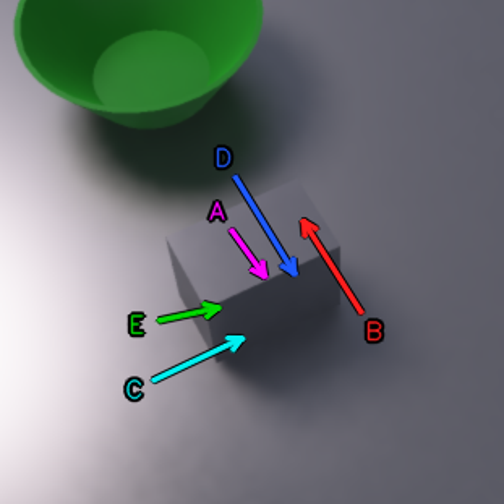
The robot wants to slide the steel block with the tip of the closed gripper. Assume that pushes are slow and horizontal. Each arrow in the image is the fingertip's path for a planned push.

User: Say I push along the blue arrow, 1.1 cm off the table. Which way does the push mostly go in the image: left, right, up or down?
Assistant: down

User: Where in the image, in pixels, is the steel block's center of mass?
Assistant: (256, 271)

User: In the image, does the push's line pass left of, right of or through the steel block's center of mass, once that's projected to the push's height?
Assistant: Right of it

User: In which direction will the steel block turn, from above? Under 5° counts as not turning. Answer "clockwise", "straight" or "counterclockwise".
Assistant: clockwise
